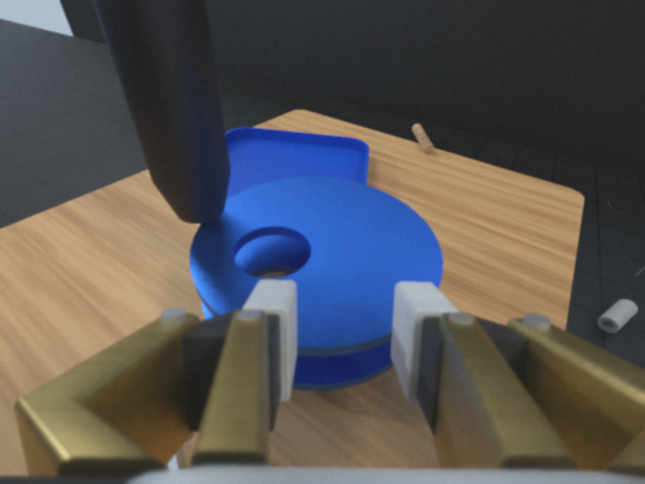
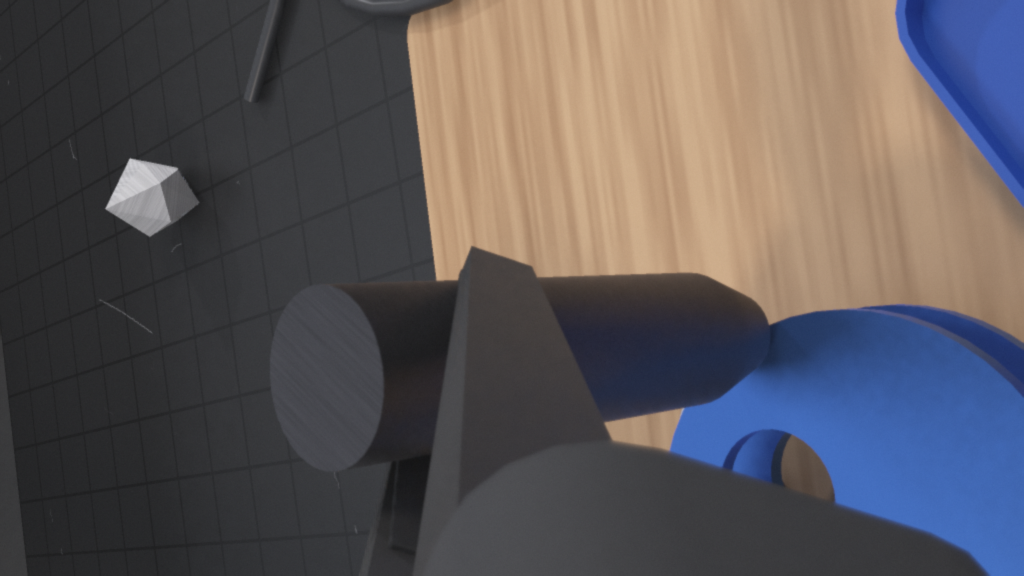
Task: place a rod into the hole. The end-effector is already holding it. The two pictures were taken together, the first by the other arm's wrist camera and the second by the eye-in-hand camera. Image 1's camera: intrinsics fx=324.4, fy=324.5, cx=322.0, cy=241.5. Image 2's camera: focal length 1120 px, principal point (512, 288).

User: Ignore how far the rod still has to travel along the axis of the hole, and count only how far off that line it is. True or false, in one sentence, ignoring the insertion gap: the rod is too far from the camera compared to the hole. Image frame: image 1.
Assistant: True, it is too far from the camera.
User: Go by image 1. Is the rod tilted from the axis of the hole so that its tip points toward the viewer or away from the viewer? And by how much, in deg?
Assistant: 0.3 degrees toward
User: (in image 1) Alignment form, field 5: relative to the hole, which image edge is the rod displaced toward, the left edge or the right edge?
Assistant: Left edge
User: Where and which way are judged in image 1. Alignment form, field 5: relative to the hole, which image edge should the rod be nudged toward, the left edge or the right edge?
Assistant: Right edge
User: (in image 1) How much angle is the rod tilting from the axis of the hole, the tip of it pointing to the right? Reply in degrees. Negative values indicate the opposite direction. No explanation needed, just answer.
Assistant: -0.3
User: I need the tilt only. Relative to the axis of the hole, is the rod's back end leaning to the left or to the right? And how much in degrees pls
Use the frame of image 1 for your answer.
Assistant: 0.3 degrees right
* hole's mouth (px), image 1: (272, 249)
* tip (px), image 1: (201, 210)
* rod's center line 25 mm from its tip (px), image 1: (189, 158)
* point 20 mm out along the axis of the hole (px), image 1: (269, 209)
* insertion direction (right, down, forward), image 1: [-0.04, 0.76, 0.65]
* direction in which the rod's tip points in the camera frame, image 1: [-0.05, 0.76, 0.65]
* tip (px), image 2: (733, 334)
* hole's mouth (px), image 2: (775, 494)
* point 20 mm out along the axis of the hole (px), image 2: (729, 509)
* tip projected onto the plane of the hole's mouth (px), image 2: (742, 333)
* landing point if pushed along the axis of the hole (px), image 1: (202, 217)
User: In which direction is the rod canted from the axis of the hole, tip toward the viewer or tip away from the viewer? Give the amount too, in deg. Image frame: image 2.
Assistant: 0.5 degrees away
